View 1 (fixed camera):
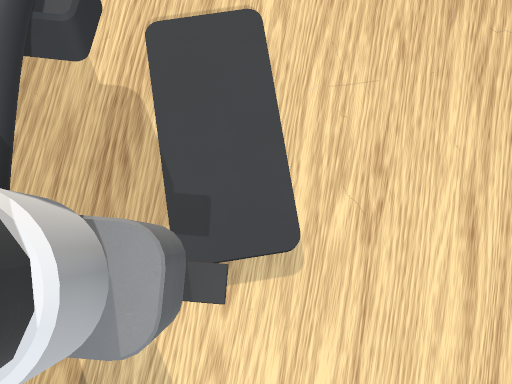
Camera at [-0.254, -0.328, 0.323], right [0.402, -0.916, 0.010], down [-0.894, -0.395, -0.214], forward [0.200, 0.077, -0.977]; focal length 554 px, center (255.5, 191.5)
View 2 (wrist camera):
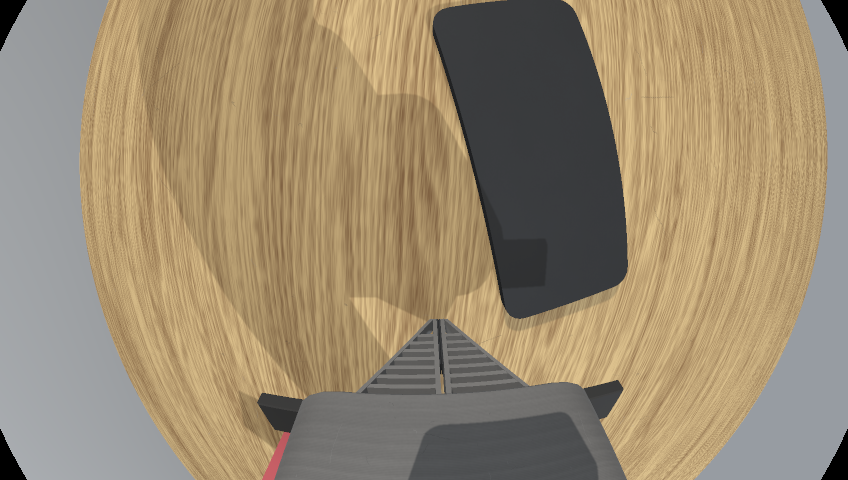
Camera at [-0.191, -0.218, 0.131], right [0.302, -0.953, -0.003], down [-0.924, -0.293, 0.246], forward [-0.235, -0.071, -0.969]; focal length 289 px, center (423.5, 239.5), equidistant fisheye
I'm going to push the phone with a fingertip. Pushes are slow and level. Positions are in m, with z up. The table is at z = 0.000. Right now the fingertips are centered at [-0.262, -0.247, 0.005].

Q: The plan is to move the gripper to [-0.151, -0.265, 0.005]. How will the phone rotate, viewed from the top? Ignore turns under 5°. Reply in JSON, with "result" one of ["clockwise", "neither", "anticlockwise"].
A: {"result": "neither"}
